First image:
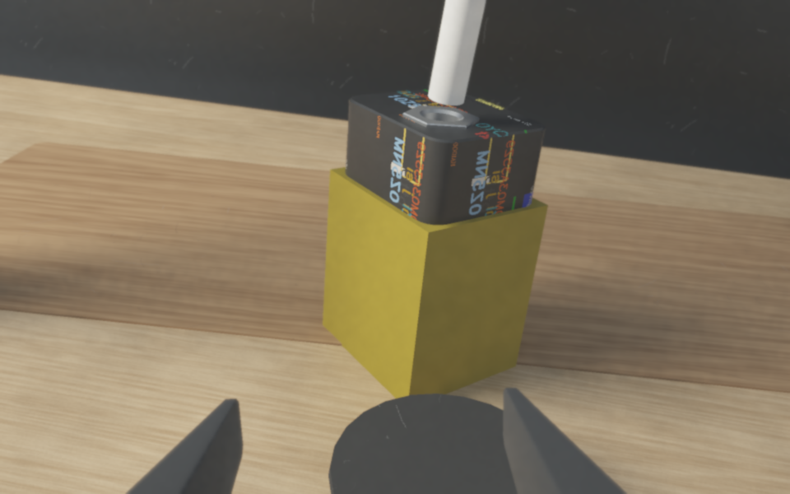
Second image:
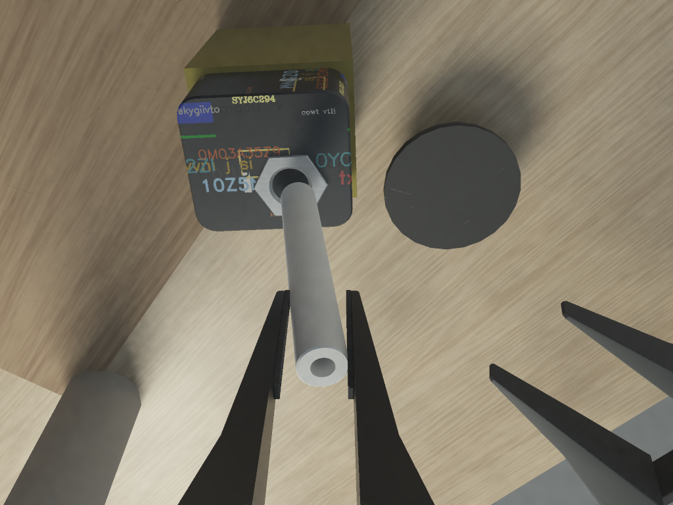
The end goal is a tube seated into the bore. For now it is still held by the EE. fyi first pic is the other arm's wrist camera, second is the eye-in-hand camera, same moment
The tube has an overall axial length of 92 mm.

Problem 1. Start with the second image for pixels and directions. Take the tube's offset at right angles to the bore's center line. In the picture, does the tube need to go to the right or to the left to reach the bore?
It needs to go to the left.
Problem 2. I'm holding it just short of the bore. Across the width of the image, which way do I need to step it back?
To the left.
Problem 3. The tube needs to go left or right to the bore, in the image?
Left
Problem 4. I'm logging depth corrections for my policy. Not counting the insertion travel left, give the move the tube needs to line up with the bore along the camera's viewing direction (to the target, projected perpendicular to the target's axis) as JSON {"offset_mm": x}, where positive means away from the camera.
{"offset_mm": -0.8}
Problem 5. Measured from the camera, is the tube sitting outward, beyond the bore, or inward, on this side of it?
Outward
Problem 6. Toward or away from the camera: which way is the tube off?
Away from the camera
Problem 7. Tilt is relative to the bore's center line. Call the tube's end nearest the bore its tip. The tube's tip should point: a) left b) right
b
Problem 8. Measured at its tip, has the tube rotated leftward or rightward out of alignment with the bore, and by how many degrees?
Leftward, 7°
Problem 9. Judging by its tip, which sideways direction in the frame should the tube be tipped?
Right
